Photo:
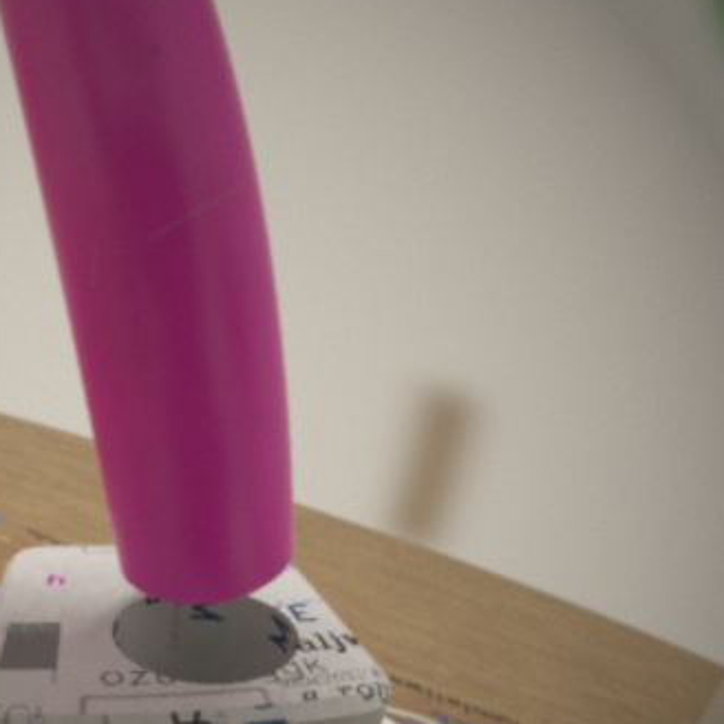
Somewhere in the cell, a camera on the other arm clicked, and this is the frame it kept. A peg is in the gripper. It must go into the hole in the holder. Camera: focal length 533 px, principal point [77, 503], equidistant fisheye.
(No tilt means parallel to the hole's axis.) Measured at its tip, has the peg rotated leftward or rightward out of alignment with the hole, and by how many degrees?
Rightward, 8°

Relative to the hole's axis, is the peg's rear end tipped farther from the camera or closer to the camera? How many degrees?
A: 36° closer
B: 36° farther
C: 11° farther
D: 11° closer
D

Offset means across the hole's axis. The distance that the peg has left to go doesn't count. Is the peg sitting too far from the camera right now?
Yes

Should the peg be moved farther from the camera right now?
No

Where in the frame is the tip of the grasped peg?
[206, 556]

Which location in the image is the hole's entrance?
[206, 629]

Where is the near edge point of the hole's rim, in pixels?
[200, 684]

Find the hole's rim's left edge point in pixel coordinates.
[113, 621]

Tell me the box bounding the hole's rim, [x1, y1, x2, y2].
[112, 588, 299, 684]

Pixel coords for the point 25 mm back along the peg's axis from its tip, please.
[181, 360]

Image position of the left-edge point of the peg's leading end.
[130, 560]

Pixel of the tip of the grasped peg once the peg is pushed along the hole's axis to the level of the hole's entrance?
[202, 612]
